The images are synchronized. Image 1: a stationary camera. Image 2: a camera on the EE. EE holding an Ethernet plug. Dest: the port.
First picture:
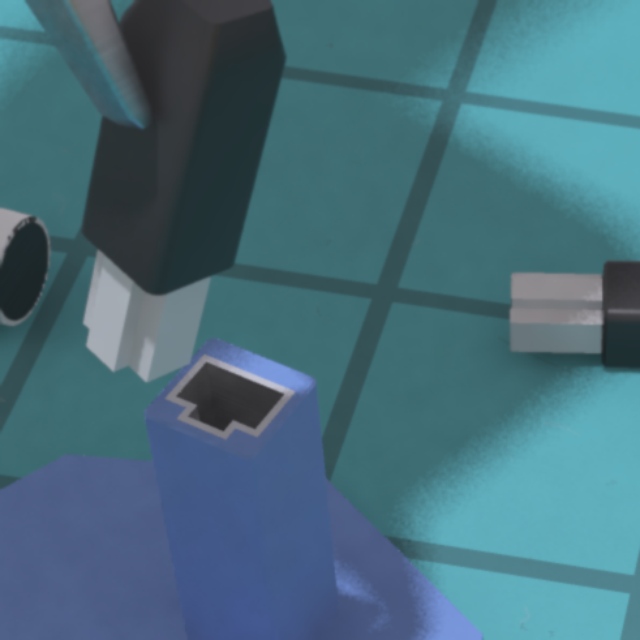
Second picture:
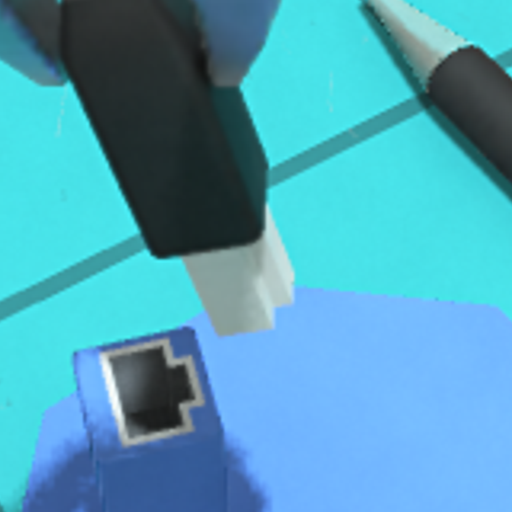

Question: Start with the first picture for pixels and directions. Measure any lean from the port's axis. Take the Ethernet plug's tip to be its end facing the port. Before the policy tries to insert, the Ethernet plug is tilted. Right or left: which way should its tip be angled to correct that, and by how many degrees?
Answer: Right, 17 degrees

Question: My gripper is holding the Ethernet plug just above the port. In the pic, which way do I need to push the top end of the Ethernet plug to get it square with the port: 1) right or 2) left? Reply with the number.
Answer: 2

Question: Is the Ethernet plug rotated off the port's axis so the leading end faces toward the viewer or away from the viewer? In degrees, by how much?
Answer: Toward, 1°

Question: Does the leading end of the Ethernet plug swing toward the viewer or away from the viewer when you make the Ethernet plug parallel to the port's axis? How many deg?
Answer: Away, 1°

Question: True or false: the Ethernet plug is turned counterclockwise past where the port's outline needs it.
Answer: False

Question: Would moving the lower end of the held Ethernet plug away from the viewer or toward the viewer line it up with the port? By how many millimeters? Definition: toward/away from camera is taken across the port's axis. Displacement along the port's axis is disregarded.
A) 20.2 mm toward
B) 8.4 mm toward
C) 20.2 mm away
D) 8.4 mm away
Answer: D

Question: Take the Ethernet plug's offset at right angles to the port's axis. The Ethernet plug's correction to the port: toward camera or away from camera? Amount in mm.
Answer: Away from camera, 8.4 mm.

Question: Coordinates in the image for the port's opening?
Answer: (230, 395)

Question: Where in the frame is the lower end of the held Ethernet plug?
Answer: (136, 345)

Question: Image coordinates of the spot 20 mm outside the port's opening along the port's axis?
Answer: (214, 283)

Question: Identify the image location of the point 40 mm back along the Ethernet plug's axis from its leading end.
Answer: (196, 71)

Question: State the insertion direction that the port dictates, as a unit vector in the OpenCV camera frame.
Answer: [-0.04, 0.66, 0.75]

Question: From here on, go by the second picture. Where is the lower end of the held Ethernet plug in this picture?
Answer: (247, 296)

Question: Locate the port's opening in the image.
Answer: (145, 391)

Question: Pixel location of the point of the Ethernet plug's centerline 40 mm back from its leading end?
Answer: (140, 41)

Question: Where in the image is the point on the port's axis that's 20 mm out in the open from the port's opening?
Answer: (133, 304)

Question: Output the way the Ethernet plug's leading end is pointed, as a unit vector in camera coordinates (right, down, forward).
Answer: [0.24, 0.74, 0.63]

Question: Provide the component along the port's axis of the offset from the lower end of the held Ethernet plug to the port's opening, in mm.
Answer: 19.9 mm

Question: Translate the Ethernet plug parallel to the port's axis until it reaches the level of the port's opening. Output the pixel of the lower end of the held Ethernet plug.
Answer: (252, 384)

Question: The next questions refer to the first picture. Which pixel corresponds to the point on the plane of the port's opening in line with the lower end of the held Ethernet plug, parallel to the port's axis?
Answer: (157, 455)
